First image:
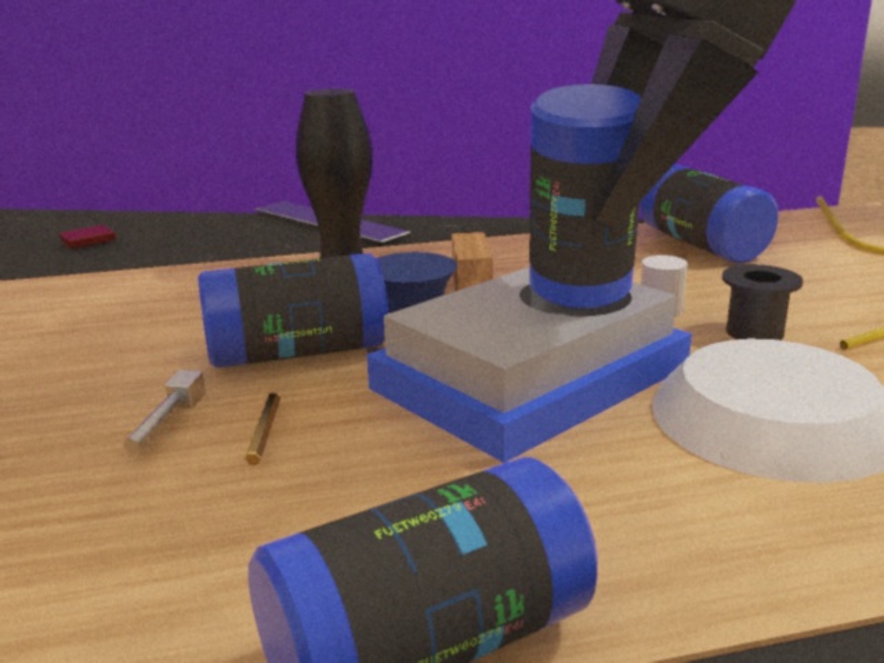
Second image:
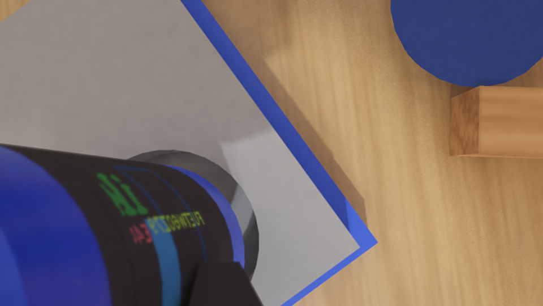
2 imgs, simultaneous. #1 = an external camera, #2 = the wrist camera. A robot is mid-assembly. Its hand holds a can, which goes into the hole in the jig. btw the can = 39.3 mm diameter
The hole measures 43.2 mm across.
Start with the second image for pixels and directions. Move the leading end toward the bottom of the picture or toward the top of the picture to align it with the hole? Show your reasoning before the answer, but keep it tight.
Leading end at (161, 253), hole at (166, 242)
Gap along the axis ≈ 4.5 mm
Pushed straight in, it lands at (166, 249)
Its miss has a component of 7.7 px toward the bottom of the picture
Scale that way ≈ 4.33 px/mm
Offset = 7.7 / 4.33 = 1.8 mm
=> up

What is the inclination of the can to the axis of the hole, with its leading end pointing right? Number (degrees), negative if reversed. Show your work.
Leading end at (161, 253)
30 mm back along its center line: (86, 275)
If it were straight, that would be at (117, 283)
The difference has a component of 31.5 px left
At about 6.06 px/mm, that's 31.5 / 6.06 = 5.2 mm
Its tail end leans asin(5.2 / 30) = 10° that way, so its leading end points right
=> 10

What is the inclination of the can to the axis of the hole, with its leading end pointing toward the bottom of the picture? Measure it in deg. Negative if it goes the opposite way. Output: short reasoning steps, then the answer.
Leading end at (161, 253)
30 mm back along its center line: (86, 275)
If it were straight, that would be at (117, 283)
The difference has a component of 7.3 px toward the top of the picture
At about 6.17 px/mm, that's 7.3 / 6.17 = 1.2 mm
Its tail end leans asin(1.2 / 30) = 2° that way, so its leading end points toward the bottom of the picture
=> 2

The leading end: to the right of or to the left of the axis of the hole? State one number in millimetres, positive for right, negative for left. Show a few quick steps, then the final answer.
Leading end at (161, 253), hole at (166, 242)
Gap along the axis ≈ 4.5 mm
Pushed straight in, it lands at (166, 249)
Its miss has a component of 0.4 px left
Scale that way ≈ 4.27 px/mm
Offset = 0.4 / 4.27 = 0.1 mm
=> -0.1
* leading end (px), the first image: (580, 284)
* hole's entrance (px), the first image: (575, 295)
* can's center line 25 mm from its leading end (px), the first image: (583, 225)
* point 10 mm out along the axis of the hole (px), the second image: (155, 248)
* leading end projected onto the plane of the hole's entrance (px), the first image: (579, 295)
